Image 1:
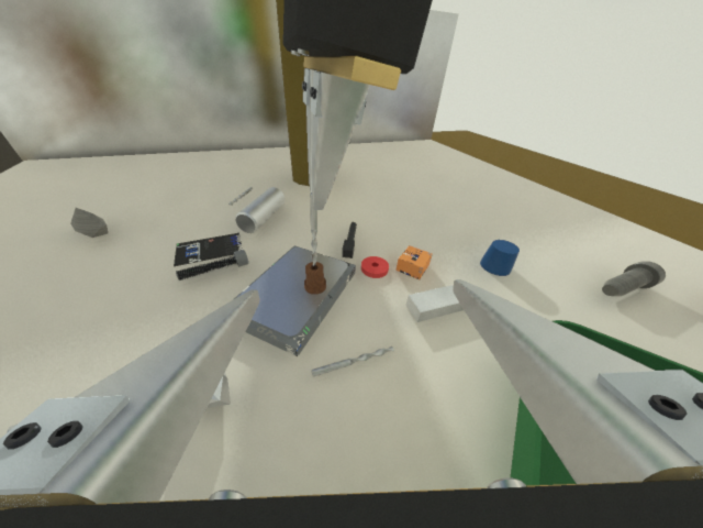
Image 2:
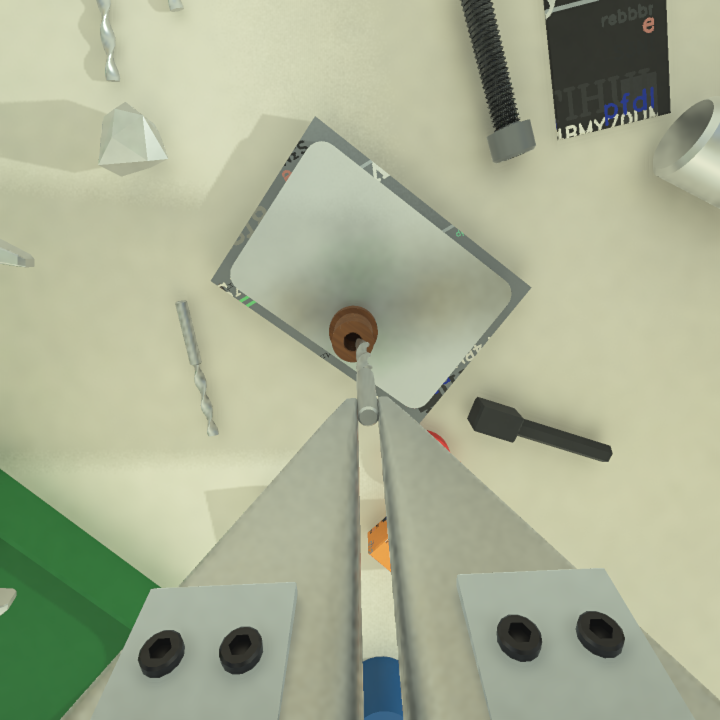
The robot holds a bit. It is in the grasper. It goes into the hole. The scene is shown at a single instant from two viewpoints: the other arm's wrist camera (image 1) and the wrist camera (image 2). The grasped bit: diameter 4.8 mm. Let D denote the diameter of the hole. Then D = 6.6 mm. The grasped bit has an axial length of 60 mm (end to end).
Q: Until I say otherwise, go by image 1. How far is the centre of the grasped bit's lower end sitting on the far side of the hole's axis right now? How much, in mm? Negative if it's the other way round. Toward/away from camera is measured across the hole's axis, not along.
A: 3
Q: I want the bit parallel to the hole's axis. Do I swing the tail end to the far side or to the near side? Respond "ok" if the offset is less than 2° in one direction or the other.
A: ok
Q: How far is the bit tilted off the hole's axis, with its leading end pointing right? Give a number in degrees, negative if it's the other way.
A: -2
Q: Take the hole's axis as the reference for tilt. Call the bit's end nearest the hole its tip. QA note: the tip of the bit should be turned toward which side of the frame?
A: Right
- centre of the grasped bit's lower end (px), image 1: (314, 264)
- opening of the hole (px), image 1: (314, 267)
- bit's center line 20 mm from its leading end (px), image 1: (314, 243)
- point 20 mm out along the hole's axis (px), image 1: (313, 246)
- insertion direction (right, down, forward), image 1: [-0.05, 0.78, 0.63]
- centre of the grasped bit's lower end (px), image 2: (362, 343)
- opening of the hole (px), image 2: (352, 342)
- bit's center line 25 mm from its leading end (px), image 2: (364, 366)
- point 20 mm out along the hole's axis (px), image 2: (352, 357)
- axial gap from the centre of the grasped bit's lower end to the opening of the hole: 0 mm
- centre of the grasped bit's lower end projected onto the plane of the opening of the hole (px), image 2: (362, 342)
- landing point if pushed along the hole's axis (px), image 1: (314, 264)
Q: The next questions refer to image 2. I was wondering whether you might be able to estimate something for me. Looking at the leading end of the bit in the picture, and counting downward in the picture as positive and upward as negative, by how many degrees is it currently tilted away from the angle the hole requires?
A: -2°
